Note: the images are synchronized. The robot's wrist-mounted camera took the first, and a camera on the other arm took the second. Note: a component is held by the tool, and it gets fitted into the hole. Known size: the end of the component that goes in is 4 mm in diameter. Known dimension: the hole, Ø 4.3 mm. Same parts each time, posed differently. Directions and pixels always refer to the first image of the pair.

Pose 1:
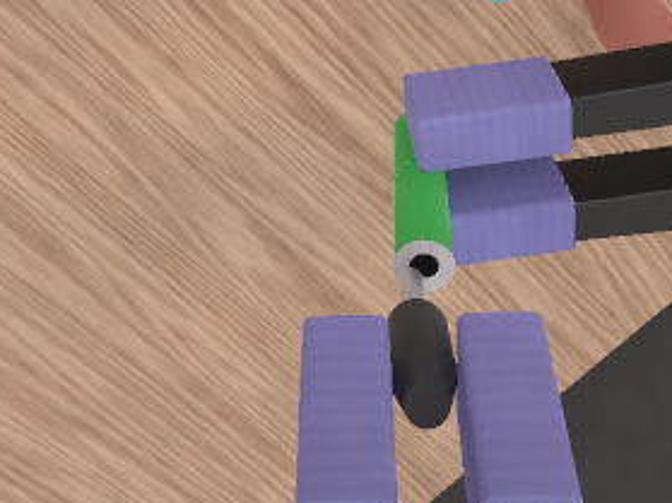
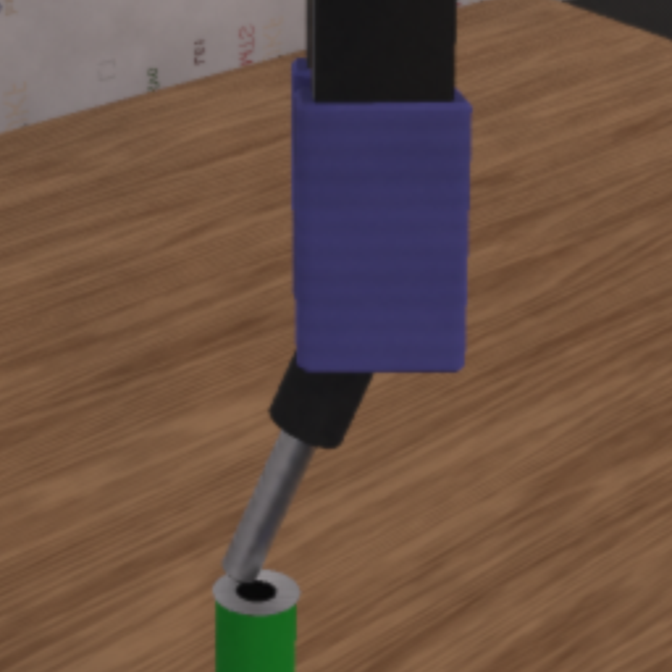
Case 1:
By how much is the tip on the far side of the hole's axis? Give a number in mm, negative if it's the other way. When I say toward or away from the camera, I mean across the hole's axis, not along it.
1.9
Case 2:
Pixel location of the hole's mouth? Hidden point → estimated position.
[424, 265]

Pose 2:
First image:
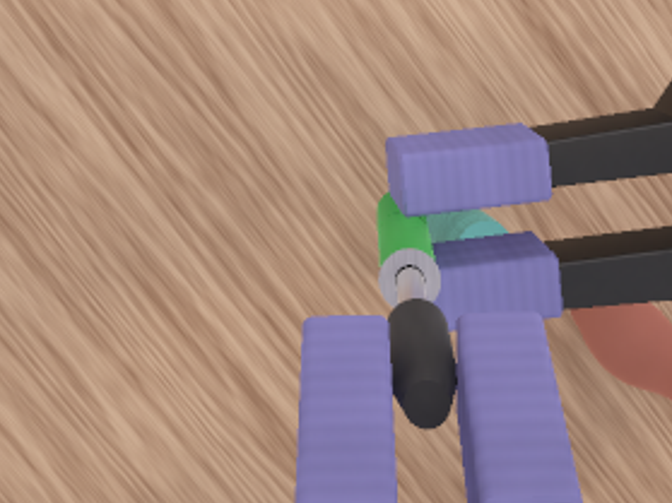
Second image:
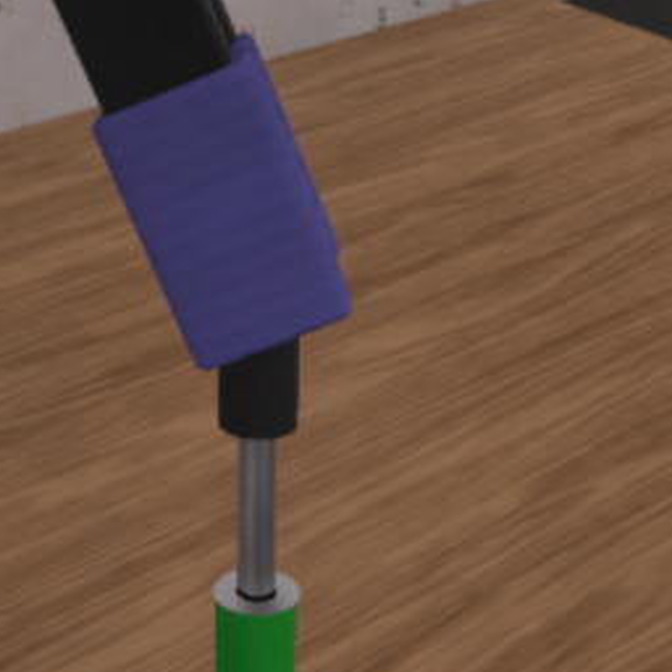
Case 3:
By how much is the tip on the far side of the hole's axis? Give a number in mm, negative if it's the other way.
0.0
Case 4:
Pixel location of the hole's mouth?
[409, 280]

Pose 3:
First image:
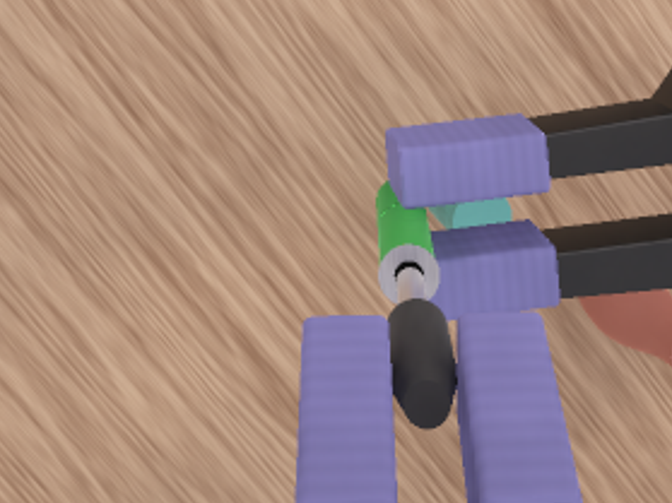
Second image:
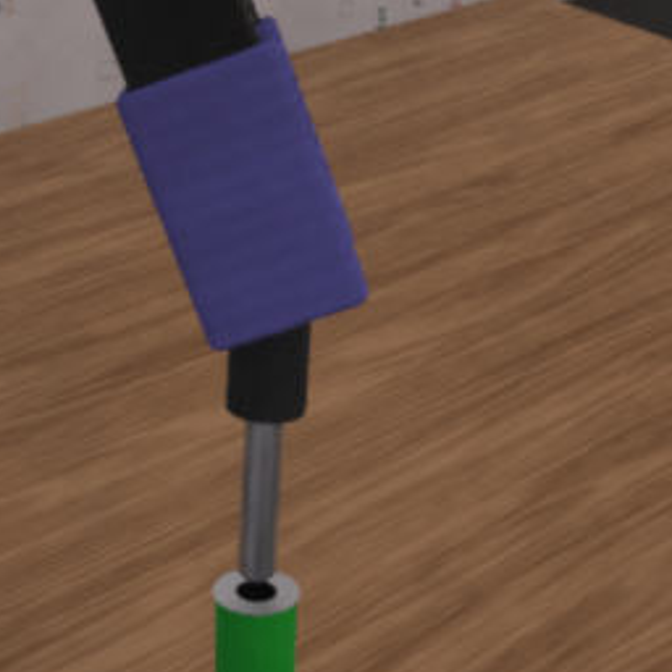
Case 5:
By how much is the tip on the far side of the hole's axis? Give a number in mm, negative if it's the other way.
0.0
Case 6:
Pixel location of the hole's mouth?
[409, 275]
